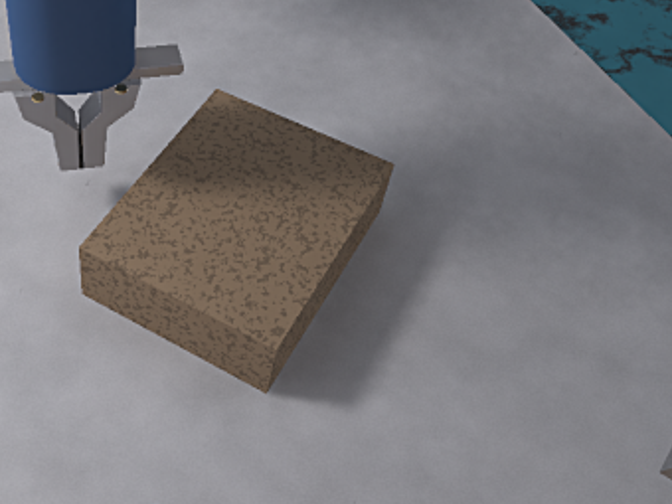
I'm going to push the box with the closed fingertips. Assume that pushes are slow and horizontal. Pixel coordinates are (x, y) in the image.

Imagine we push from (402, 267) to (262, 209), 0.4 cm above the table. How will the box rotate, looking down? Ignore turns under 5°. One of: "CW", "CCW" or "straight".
CCW
